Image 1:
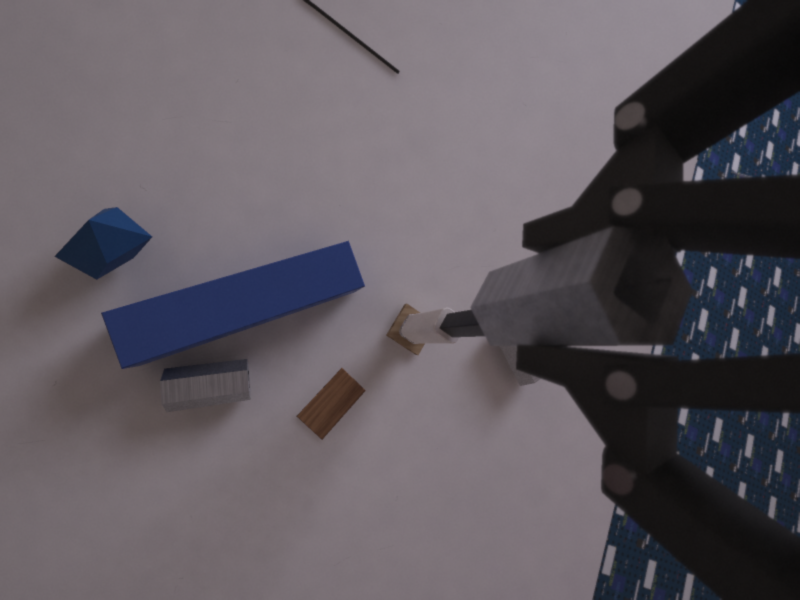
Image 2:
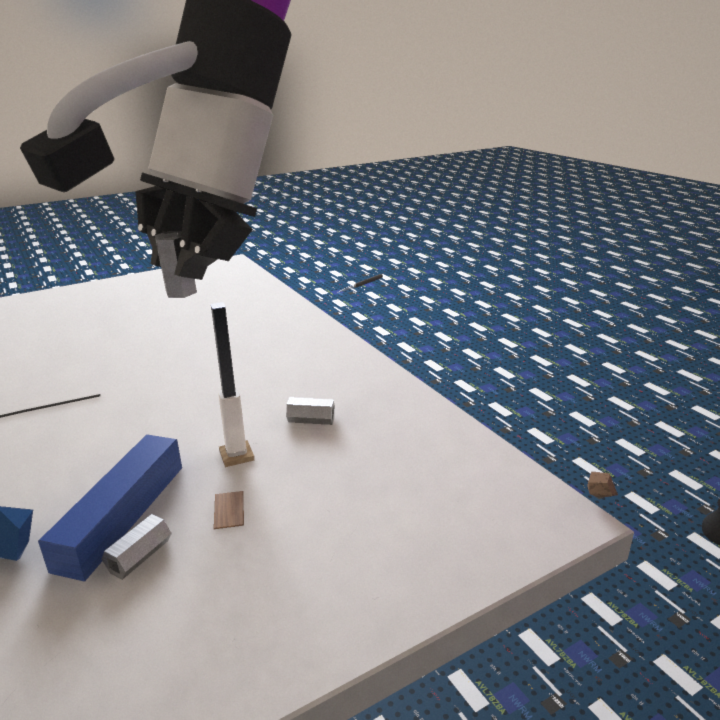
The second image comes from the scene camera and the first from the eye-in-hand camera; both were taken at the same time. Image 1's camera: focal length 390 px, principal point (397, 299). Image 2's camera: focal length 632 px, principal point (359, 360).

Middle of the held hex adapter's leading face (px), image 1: (507, 309)
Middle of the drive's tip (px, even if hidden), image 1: (550, 315)
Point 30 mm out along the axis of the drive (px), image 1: (627, 307)
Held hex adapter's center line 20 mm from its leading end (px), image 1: (559, 300)
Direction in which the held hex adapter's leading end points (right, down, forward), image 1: [-0.29, 0.12, 0.95]
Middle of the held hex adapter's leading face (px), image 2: (181, 292)
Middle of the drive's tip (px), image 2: (218, 305)
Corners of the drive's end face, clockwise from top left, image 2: (210, 304), (223, 302), (225, 306), (212, 308)
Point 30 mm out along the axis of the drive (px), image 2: (213, 266)
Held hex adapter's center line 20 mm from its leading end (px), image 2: (176, 265)
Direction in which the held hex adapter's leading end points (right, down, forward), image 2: [0.04, 0.88, 0.47]
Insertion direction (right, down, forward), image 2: [0.01, 0.89, 0.46]
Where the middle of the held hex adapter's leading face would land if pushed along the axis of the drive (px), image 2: (185, 319)
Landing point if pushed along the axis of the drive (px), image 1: (470, 314)

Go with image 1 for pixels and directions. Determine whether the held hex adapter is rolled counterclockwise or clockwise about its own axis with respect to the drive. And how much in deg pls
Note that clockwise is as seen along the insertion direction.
0.5° counterclockwise

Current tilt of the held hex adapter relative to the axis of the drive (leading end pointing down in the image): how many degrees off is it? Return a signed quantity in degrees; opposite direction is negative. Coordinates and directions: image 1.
0.9

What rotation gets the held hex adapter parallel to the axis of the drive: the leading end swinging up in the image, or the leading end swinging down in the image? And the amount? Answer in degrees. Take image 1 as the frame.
0.9° up

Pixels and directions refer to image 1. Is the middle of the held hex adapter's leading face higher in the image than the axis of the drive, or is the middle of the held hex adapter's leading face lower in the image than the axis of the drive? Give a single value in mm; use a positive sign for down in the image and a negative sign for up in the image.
-3.3

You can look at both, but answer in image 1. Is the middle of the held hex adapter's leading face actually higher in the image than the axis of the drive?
Yes

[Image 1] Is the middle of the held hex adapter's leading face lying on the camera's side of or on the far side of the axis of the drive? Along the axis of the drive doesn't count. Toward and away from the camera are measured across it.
Camera's side

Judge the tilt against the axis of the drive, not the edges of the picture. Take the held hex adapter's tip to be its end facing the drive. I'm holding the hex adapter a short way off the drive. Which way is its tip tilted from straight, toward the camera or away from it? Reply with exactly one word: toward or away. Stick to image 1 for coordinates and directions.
away

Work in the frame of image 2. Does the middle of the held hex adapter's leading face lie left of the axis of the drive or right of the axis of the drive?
Left
